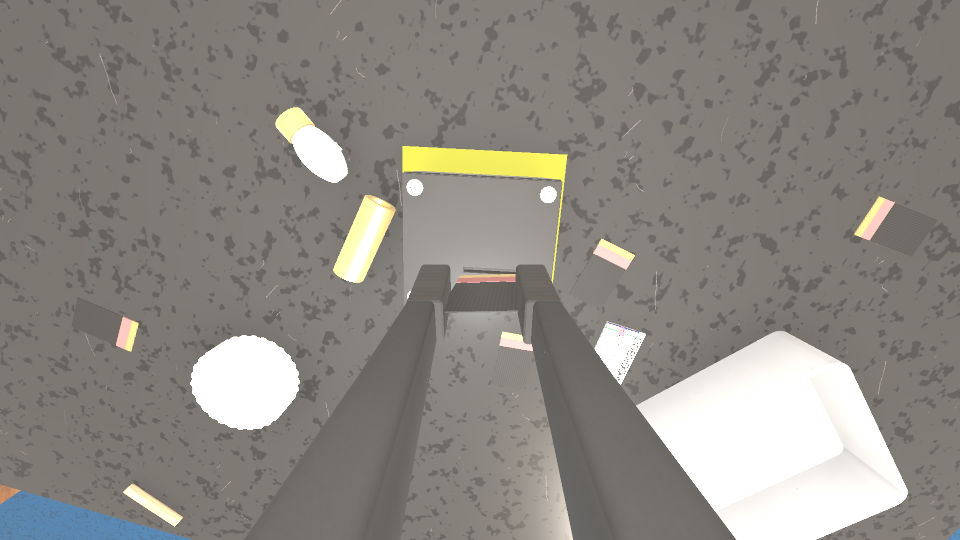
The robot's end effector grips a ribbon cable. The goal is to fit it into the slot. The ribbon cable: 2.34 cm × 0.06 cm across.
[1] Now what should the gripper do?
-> Tilt the ribbon cable's rear end 5.4 degrees right, pivoting on its tip. Twist it 6.5 degrees clockwise, as seen from its rear end. Move the ribbon cable 1.3 mm right and 1.6 mm away from the camera. Then push it straight in.
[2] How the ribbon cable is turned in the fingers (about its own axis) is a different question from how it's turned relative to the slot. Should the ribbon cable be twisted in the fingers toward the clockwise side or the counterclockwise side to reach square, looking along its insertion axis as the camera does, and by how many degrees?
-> the clockwise side, 3.5 degrees
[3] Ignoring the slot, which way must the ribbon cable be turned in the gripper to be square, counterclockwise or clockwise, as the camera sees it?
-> It must be turned clockwise in the gripper.
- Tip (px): (489, 275)
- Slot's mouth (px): (492, 271)
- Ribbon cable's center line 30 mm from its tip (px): (481, 300)
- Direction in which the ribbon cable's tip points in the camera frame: [0.11, -0.26, 0.96]
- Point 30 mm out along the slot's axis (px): (493, 294)
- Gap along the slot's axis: 11.3 mm
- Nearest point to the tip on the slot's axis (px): (492, 278)
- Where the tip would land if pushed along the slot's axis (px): (489, 267)
